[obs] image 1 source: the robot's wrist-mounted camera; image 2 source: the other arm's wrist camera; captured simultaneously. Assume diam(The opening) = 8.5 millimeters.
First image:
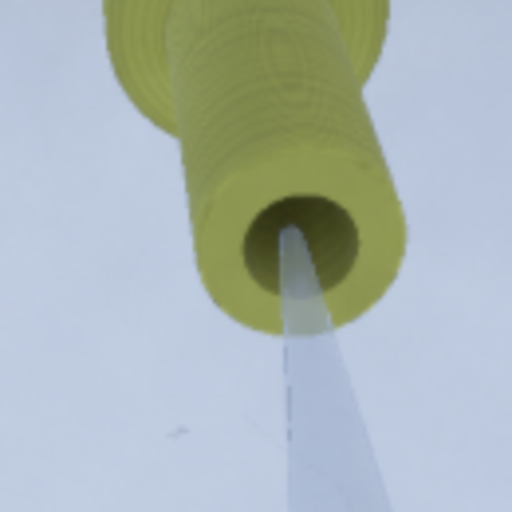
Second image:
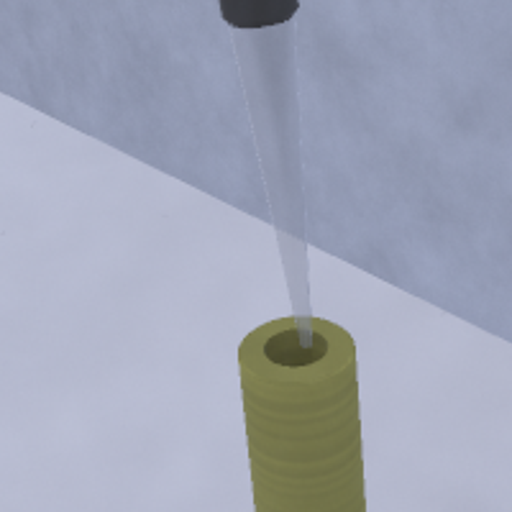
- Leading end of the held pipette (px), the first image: (291, 235)
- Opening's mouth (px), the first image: (300, 247)
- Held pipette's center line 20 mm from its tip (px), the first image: (320, 401)
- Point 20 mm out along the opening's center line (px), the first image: (333, 383)
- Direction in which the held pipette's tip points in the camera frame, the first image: [0.04, -0.63, 0.78]
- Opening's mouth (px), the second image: (296, 347)
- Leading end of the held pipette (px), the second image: (306, 344)
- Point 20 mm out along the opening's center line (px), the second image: (284, 213)
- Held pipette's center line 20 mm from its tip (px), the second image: (286, 203)
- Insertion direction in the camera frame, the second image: [0.10, 0.91, 0.40]
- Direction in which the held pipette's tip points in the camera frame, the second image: [0.15, 0.94, 0.31]
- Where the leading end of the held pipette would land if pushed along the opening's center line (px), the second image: (306, 350)
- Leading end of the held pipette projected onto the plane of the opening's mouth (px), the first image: (289, 230)

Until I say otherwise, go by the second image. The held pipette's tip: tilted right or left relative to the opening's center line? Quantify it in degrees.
2.7° right

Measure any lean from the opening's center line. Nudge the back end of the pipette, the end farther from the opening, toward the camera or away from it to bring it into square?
Toward the camera

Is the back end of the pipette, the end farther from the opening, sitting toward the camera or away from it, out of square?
Away from it

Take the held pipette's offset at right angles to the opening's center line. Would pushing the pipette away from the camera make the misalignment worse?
No

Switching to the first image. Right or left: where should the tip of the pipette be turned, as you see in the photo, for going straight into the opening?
left
